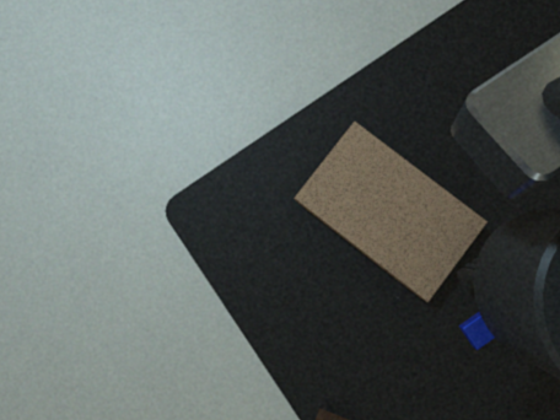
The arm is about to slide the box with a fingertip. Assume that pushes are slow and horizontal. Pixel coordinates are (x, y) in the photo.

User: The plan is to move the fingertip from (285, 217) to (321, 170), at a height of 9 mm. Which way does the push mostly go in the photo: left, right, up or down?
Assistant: up

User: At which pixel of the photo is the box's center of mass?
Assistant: (387, 210)

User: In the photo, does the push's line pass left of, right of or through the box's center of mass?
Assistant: Left of it

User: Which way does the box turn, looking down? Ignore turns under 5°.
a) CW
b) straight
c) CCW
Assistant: a
